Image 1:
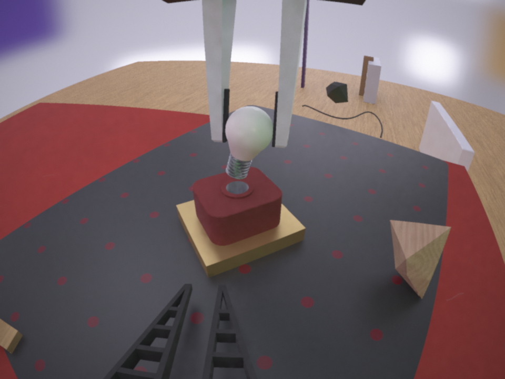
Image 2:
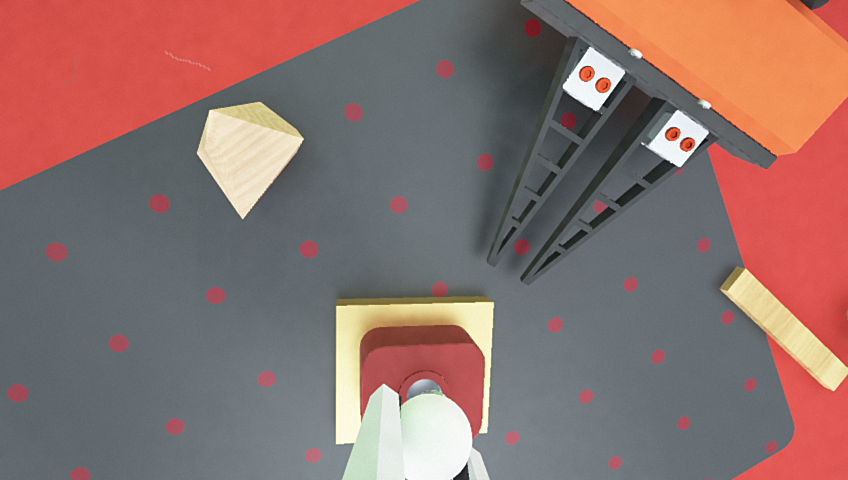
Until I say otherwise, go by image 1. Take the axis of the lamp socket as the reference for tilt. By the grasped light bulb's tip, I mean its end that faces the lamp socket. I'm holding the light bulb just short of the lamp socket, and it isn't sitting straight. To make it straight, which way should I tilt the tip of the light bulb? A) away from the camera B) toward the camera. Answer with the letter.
B

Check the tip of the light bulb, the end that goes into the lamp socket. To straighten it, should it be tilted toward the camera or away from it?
Toward the camera

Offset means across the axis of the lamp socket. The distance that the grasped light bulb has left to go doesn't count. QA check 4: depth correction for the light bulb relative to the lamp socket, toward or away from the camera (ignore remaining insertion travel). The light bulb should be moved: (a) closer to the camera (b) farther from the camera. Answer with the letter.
b

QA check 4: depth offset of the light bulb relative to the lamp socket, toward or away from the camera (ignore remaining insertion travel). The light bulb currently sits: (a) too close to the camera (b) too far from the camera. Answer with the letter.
a

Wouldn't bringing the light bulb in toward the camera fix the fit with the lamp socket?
No

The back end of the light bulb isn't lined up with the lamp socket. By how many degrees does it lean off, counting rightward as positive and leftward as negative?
+15.5°

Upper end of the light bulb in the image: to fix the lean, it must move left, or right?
left

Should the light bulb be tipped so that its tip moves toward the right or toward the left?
Its tip should move toward the right.
